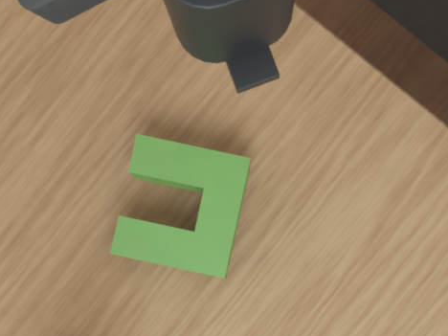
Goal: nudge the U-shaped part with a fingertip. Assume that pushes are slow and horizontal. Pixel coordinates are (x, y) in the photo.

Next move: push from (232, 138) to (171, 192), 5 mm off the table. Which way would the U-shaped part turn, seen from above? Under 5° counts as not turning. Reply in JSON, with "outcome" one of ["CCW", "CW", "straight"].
{"outcome": "CCW"}
